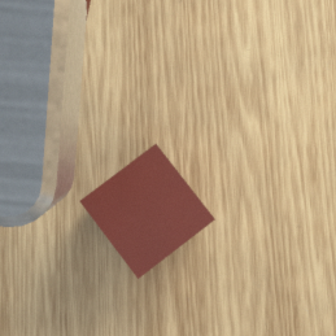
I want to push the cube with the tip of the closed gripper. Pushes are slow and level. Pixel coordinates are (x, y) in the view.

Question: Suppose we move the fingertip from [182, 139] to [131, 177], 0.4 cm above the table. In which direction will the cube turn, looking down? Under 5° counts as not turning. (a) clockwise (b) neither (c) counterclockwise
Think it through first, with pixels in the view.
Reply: In the view, it goes mostly left.
The center of mass is at [145, 213].
The push's line passes above the center of mass.
Pushing left, above the center of mass, turns it counterclockwise.
Answer: c
